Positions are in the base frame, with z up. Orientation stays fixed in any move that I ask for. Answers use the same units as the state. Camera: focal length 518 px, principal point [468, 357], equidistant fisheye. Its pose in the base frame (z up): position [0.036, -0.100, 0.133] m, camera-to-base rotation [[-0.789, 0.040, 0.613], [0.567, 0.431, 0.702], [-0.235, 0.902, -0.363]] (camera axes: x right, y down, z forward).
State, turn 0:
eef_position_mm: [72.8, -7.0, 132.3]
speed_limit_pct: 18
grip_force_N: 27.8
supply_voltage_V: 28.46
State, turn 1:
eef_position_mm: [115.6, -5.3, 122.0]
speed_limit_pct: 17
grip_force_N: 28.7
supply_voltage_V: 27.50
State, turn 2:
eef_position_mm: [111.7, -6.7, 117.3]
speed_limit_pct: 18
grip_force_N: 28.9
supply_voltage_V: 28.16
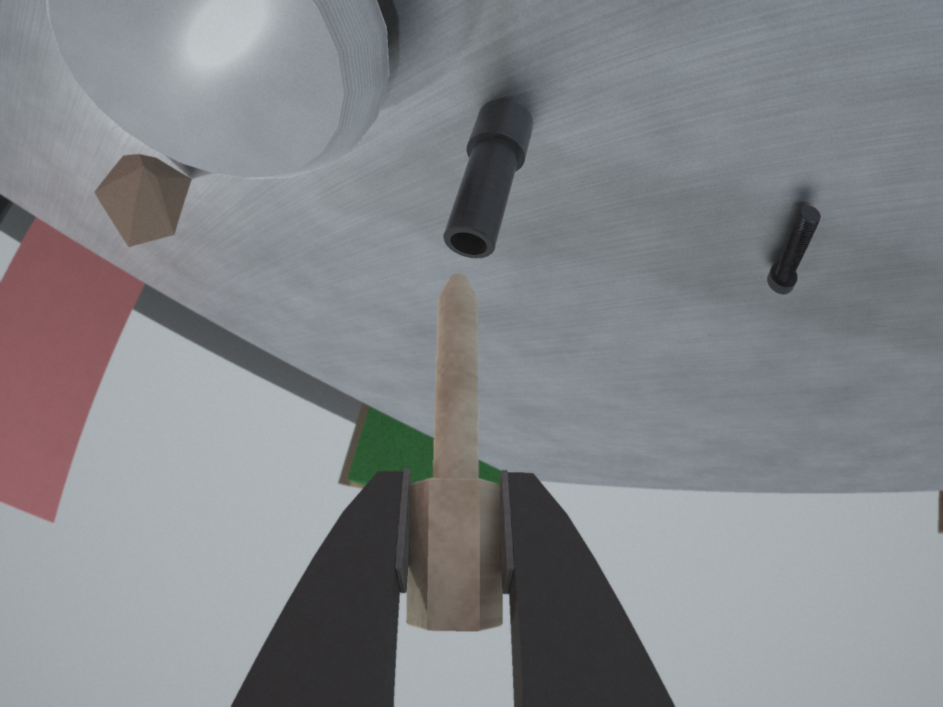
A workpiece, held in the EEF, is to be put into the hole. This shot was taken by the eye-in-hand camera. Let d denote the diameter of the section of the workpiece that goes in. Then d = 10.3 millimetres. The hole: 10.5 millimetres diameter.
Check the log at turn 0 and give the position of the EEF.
[72.8, -7.0, 132.3]

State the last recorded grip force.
28.9 N

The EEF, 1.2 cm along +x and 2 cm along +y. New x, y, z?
[123.7, 13.3, 117.3]
